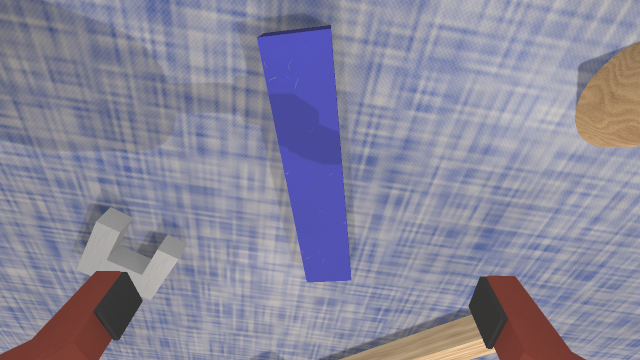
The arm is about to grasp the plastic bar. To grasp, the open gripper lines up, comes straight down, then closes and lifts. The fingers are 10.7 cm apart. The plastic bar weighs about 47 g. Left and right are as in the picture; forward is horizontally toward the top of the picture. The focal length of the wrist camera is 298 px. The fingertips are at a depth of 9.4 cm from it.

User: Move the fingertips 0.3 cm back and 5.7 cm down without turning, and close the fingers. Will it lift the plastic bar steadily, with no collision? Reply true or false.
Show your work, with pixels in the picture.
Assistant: Open fingertips: (203, 193) and (424, 193)
Their height above the table: 1.7 cm
Way in: clear.
Between the pads: nothing. They close 0.4 cm short of it.
Answer: false
